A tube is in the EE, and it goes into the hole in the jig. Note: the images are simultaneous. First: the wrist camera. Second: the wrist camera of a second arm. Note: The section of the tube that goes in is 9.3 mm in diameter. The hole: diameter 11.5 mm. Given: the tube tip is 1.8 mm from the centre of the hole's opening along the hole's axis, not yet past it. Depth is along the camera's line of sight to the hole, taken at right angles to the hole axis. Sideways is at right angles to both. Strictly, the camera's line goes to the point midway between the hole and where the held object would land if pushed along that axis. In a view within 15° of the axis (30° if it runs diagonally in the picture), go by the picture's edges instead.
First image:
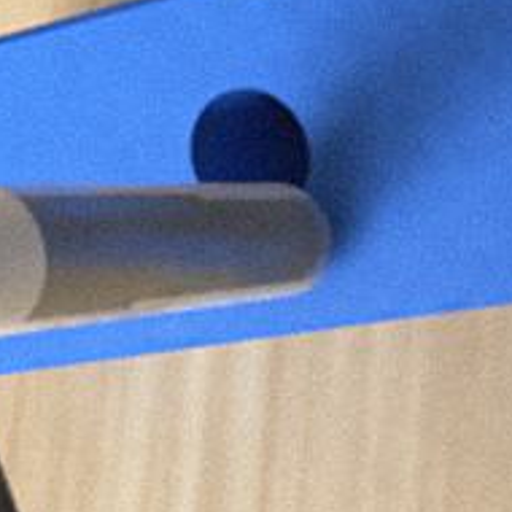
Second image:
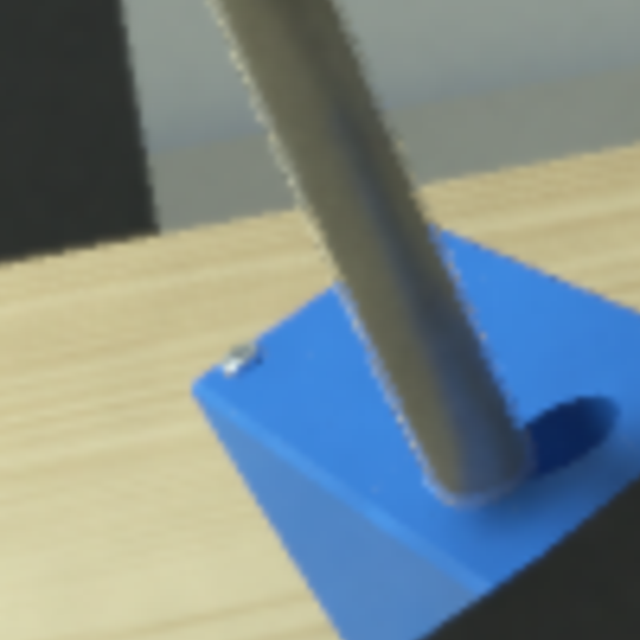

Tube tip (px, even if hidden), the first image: (282, 239)
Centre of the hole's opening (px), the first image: (248, 153)
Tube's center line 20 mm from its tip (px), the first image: (185, 245)
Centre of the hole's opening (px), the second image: (558, 436)
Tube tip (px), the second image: (487, 477)
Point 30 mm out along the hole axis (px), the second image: (396, 132)
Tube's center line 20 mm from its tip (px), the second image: (393, 271)
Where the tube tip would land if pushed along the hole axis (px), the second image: (497, 494)
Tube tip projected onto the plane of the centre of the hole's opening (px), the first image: (291, 237)
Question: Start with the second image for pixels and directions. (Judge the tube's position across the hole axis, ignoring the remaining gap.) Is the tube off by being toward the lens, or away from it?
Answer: Toward the lens, 4.0 mm.
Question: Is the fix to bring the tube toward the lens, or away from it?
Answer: Away from the lens, 4.0 mm.
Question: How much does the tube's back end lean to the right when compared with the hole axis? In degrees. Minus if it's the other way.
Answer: 4.0
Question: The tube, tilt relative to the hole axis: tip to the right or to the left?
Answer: Left
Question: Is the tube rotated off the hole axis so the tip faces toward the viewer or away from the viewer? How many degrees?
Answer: 3.0° away
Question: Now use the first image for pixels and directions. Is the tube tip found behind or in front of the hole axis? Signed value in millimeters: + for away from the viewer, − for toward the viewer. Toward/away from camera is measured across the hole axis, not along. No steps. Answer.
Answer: -2.3
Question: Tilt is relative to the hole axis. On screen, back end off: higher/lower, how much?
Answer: Higher, 3.2°
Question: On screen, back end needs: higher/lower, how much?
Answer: Lower, 3.2°
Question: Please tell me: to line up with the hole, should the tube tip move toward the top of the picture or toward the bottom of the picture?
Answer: Up
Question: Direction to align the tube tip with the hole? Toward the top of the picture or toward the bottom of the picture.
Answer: Up
